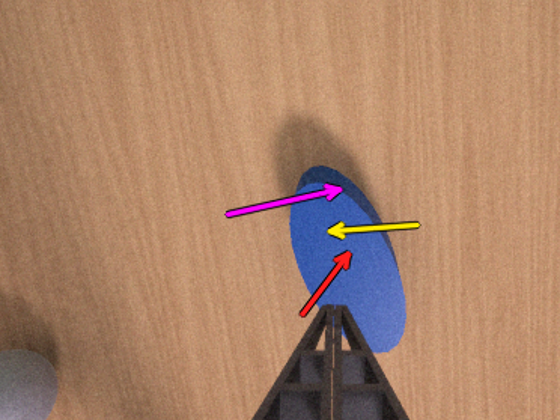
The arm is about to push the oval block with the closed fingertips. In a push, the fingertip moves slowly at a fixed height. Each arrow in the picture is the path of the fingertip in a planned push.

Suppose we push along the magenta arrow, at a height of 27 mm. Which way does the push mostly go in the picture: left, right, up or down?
right

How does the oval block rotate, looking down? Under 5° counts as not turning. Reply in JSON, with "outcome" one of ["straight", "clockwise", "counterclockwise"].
{"outcome": "clockwise"}
